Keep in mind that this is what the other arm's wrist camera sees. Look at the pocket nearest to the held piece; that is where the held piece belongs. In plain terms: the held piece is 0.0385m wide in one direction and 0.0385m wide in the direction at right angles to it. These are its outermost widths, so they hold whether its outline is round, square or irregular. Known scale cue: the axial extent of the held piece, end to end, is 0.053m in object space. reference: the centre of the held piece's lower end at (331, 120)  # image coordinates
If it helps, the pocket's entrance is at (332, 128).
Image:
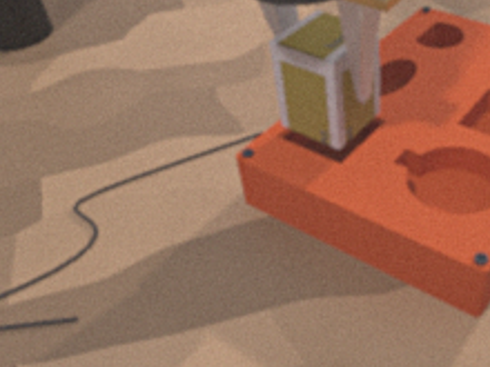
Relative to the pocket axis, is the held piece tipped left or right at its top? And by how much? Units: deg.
0°
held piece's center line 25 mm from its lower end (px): (328, 81)
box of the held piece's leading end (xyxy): [284, 94, 377, 149]
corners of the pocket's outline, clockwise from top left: (280, 135), (324, 99), (382, 121), (340, 160)
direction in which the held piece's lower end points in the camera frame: [0.01, 0.75, 0.67]
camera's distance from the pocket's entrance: 34.3 cm
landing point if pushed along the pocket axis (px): (332, 127)
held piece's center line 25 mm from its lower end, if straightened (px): (328, 81)
